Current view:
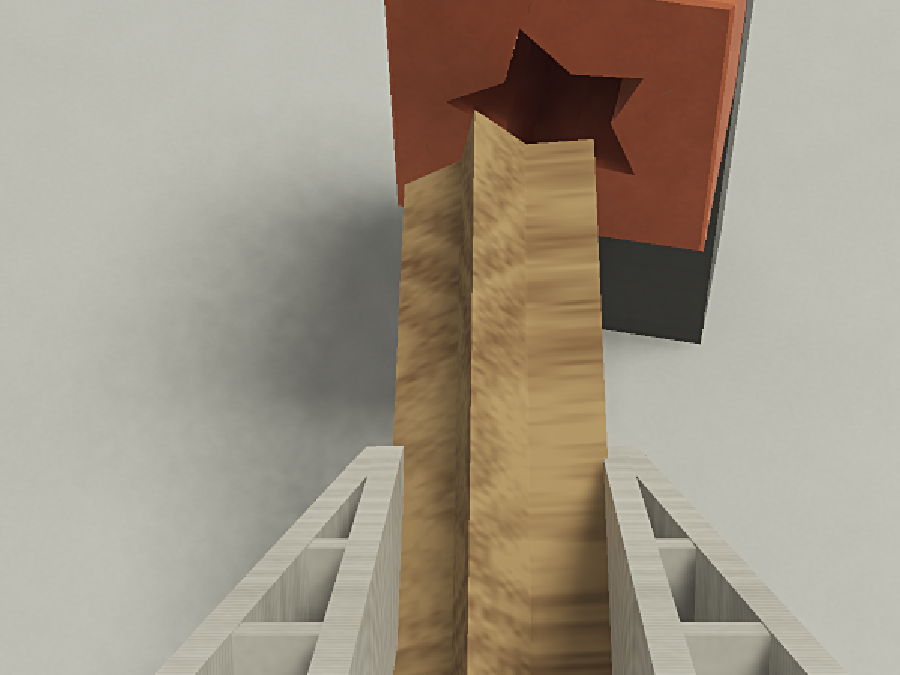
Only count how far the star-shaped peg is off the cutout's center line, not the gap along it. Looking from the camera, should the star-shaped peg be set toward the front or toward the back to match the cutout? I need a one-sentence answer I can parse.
It should be set toward the front.
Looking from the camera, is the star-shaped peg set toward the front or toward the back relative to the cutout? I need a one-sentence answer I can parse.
It is set toward the back.
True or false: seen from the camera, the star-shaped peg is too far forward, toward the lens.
False
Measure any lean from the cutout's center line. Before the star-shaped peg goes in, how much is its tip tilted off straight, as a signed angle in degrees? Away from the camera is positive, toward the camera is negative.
+3°
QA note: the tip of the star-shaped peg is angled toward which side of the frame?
Left
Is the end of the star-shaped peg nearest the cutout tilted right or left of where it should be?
left
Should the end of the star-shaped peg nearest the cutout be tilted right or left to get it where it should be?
right
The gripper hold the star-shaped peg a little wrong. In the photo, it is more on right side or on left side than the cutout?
Left side
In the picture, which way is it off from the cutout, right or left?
left
